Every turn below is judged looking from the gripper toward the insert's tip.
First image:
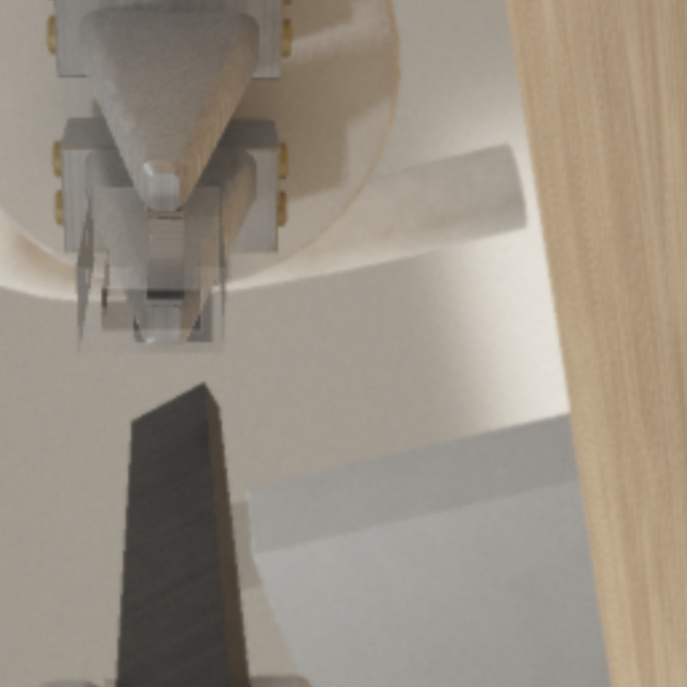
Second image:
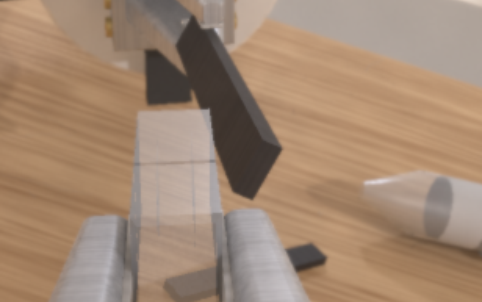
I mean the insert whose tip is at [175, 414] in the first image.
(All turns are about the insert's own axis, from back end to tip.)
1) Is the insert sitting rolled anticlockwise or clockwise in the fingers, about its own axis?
Anticlockwise
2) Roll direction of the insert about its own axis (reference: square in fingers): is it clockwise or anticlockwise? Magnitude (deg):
29.3 deg anticlockwise
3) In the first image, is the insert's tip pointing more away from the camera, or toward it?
Away
